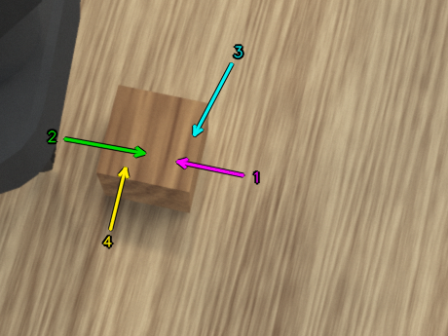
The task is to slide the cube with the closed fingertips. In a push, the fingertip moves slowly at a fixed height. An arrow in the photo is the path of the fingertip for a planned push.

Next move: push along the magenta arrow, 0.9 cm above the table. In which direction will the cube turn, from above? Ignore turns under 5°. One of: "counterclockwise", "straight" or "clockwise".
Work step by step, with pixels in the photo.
The push goes from (242, 175) to (178, 161).
In the photo, it goes mostly left.
The center of mass is at (155, 151). Projected to the push's height, it's at (156, 157).
The push's line passes through the center of mass.
Pushing left, through the center of mass, slides it with almost no turn.
Answer: straight
